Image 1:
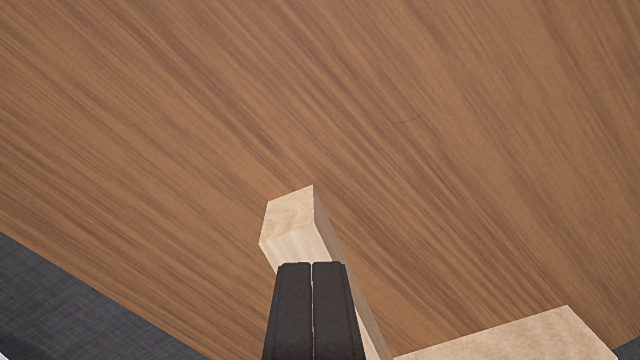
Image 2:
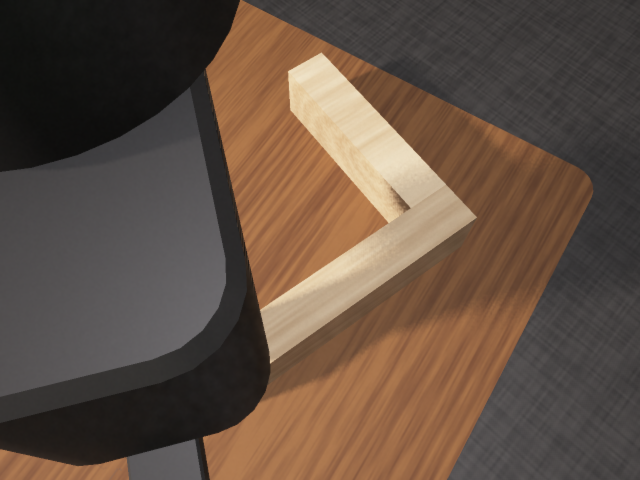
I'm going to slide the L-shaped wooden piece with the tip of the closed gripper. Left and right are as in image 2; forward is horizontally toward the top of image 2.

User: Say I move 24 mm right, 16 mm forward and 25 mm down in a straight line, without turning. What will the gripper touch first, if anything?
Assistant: The L-shaped wooden piece
